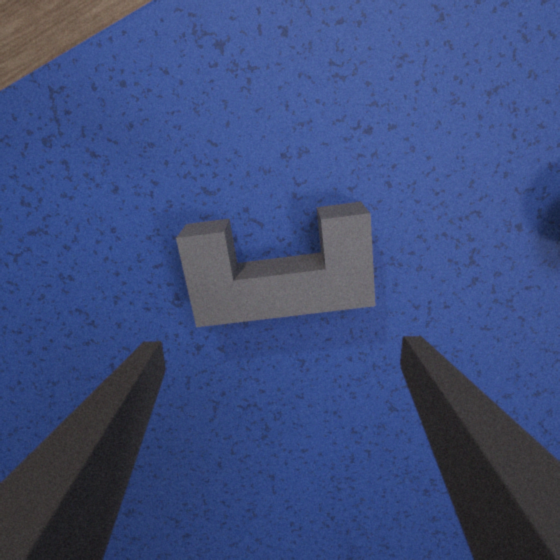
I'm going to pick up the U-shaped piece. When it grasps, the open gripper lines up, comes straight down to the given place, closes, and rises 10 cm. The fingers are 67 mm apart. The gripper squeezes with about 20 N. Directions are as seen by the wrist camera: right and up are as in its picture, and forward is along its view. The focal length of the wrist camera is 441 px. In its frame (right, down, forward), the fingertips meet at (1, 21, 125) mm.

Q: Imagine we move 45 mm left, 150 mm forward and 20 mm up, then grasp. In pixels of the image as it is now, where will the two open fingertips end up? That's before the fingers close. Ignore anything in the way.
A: (155, 281) and (262, 279)

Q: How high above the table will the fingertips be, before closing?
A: 8 mm

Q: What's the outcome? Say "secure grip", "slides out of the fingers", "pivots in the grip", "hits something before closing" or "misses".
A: hits something before closing

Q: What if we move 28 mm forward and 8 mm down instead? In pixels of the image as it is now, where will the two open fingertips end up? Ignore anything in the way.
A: (185, 366) and (379, 362)

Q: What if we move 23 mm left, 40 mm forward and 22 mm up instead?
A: (130, 278) and (309, 274)
